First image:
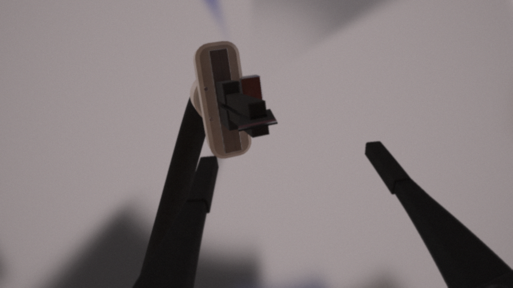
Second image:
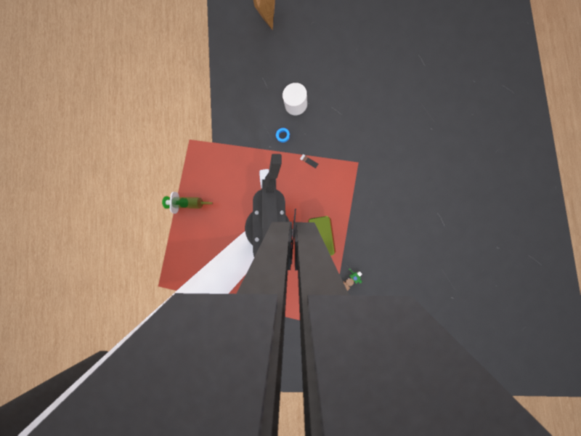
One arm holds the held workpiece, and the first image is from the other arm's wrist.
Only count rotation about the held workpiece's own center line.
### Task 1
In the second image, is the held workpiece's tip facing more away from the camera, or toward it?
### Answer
away

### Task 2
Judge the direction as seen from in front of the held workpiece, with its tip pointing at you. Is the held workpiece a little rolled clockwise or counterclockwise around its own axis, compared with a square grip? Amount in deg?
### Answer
counterclockwise, 4 degrees
